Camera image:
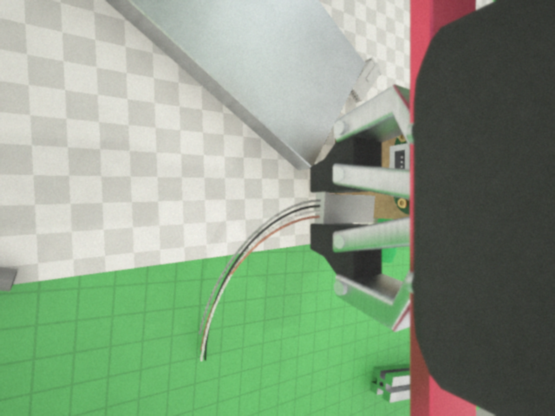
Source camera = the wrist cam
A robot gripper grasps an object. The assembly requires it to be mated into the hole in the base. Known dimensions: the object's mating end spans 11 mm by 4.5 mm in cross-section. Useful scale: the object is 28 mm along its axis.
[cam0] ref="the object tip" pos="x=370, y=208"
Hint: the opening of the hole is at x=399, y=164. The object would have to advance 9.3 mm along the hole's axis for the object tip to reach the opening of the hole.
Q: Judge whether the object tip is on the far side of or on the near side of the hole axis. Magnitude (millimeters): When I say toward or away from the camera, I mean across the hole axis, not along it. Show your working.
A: Tip at x=370, y=208, hole at x=399, y=164
Gap along the axis ≈ 9.3 mm
Pushed straight in, it lands at x=384, y=208
Its miss has a component of 11.3 px to the far side
Scale that way ≈ 2.01 px/mm
Offset = 11.3 / 2.01 = 5.6 mm
=> Far side, 5.6 mm
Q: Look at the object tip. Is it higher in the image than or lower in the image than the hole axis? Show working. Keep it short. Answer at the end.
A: Tip at x=370, y=208, hole at x=399, y=164
Gap along the axis ≈ 9.3 mm
Pushed straight in, it lands at x=384, y=208
Its miss has a component of 45.3 px toward the bottom of the picture
Scale that way ≈ 2.34 px/mm
Offset = 45.3 / 2.34 = 19.4 mm
=> Lower
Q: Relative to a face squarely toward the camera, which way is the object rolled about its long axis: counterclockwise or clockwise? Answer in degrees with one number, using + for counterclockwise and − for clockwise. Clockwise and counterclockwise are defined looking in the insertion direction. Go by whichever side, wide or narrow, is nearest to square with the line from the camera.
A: -5
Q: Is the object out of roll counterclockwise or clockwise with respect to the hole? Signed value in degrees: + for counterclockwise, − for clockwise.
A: -4
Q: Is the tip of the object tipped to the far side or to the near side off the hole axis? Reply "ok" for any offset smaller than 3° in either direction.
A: ok
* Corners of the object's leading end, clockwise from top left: x=366, y=195, x=375, y=195, x=373, y=222, x=365, y=220
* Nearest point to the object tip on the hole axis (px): x=385, y=162
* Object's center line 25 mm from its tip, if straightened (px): x=326, y=208
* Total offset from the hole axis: 20.2 mm
